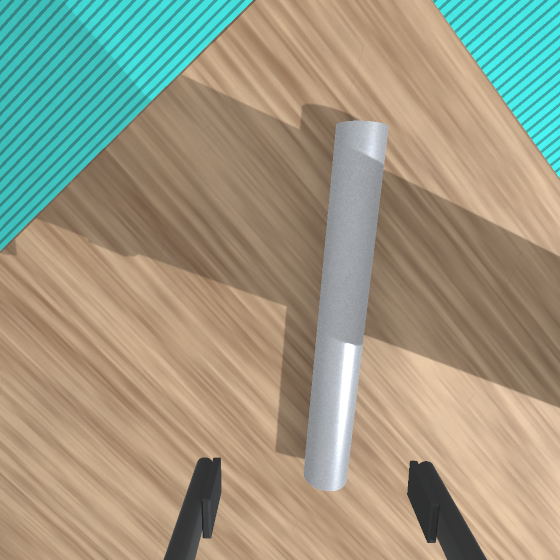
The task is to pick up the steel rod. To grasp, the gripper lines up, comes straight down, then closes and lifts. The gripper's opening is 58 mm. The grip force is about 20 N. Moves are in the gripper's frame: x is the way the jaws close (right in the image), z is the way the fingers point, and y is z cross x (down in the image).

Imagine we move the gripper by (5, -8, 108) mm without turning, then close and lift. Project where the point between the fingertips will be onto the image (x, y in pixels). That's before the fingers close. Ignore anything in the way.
(309, 335)

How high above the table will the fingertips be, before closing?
23 mm

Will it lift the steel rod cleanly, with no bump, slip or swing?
No.

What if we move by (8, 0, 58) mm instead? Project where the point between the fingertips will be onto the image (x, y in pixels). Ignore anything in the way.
(322, 388)

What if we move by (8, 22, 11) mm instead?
(332, 509)

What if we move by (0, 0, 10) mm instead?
(312, 455)
